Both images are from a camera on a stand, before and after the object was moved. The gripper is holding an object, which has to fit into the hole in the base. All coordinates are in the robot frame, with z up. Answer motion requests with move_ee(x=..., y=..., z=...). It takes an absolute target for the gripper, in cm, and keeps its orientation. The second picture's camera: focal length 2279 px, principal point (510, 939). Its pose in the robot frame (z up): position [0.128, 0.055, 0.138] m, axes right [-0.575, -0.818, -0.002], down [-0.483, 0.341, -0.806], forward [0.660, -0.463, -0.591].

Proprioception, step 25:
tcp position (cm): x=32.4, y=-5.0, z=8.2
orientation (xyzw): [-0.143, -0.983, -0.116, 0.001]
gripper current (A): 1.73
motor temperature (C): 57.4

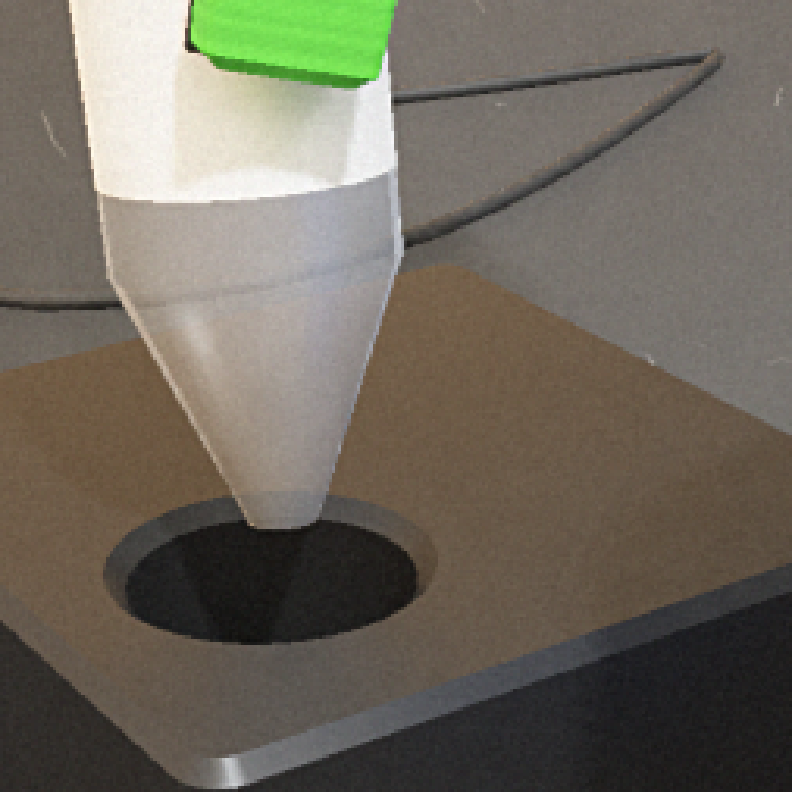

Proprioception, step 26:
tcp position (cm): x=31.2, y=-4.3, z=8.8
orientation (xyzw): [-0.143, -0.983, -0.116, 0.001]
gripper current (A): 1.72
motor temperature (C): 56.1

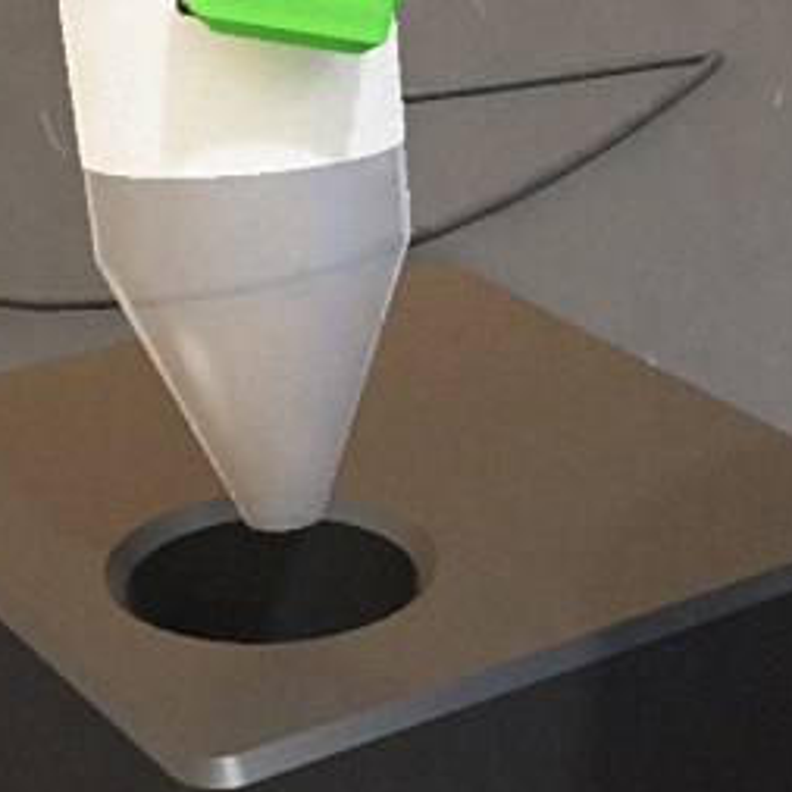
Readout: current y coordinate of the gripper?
-4.3 cm

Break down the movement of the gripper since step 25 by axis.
x=-1.2, y=0.7, z=0.6
